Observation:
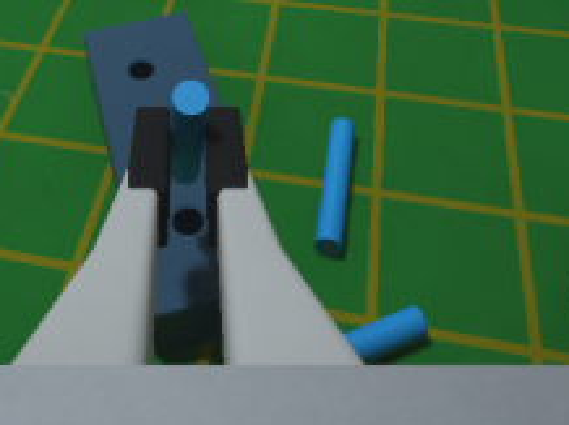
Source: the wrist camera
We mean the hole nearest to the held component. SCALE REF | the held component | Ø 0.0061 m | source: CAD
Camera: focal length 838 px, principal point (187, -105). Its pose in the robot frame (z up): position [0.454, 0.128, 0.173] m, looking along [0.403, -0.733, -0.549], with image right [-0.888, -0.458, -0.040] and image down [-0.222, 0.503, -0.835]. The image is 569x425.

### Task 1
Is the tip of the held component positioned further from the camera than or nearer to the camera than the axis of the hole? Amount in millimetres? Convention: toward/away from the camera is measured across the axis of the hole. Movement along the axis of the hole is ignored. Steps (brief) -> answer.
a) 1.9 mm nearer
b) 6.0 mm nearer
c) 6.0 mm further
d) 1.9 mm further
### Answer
Tip at (185, 169), hole at (188, 220)
Gap along the axis ≈ 19.2 mm
Pushed straight in, it lands at (189, 227)
Its miss has a component of 7.7 px nearer to the camera
Scale that way ≈ 4.05 px/mm
Offset = 7.7 / 4.05 = 1.9 mm
So: a
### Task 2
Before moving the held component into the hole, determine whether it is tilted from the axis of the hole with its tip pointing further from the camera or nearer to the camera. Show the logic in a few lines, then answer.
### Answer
Tip at (185, 169)
30 mm back along its center line: (189, 110)
If it were straight, that would be at (178, 61)
The difference has a component of 42.1 px nearer to the camera
At about 4.13 px/mm, that's 42.1 / 4.13 = 10.2 mm
Its tail end leans asin(10.2 / 30) = 20° that way, so its tip points further from the camera
So: further
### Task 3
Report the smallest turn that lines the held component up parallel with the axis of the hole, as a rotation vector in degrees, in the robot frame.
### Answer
[16, 12, 0]
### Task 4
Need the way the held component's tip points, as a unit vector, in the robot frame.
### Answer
[0.21, -0.27, -0.94]
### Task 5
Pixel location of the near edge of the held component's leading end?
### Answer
(186, 184)
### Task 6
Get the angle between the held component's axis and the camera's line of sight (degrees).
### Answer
19
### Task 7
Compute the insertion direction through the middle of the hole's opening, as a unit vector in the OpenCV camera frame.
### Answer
[0.04, 0.84, 0.55]
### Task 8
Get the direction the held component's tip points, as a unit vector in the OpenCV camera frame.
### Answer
[-0.03, 0.60, 0.80]
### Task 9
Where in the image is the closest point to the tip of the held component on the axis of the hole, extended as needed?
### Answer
(184, 161)
